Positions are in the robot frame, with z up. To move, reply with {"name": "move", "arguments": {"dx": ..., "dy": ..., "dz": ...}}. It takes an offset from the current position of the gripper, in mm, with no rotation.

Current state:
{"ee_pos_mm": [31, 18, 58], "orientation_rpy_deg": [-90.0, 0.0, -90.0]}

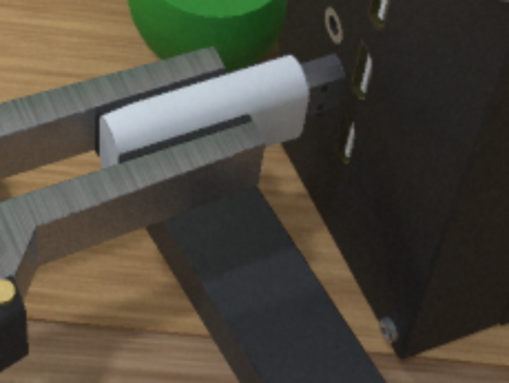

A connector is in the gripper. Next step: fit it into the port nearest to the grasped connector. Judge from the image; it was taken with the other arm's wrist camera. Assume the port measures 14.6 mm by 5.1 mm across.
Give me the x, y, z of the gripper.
[31, 18, 58]

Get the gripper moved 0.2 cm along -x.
{"name": "move", "arguments": {"dx": -2, "dy": 0, "dz": 0}}
